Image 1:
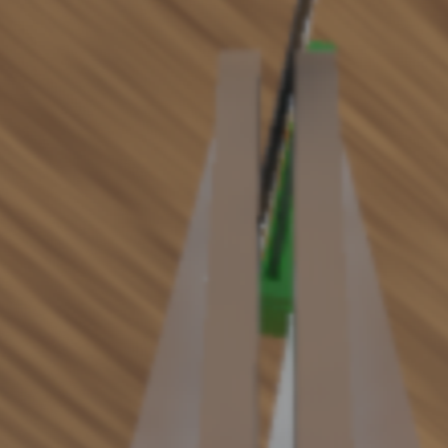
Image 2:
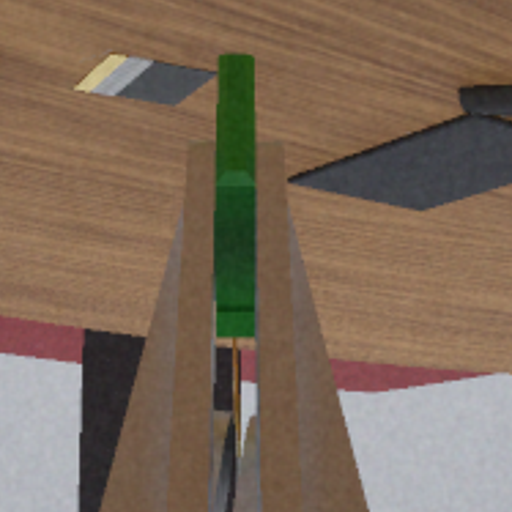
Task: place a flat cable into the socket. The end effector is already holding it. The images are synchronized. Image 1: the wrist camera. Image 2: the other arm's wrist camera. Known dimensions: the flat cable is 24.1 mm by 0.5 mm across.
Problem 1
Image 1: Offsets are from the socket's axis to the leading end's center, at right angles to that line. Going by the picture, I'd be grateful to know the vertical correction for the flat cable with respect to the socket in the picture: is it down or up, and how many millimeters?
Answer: Up, 3.0 mm
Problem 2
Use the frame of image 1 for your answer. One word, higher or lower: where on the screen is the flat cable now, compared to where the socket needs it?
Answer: lower
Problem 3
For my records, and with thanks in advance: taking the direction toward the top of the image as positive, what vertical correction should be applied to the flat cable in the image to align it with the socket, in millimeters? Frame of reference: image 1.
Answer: +3.0 mm
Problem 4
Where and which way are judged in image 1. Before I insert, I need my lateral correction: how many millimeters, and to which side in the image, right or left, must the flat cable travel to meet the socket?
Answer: 0.7 mm, right
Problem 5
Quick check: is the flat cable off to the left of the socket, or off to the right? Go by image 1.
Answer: It's off to the left.
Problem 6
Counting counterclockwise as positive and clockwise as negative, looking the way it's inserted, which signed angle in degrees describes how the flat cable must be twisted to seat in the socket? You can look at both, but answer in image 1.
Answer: 2°
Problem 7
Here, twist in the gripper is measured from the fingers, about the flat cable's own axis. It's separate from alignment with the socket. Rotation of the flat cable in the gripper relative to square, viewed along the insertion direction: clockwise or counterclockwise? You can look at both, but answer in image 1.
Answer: Clockwise
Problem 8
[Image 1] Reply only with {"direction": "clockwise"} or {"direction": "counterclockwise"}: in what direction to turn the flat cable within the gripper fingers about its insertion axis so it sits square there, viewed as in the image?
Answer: {"direction": "counterclockwise"}
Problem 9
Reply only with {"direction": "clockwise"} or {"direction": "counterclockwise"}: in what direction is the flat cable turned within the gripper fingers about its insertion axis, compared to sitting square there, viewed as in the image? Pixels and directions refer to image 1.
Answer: {"direction": "clockwise"}
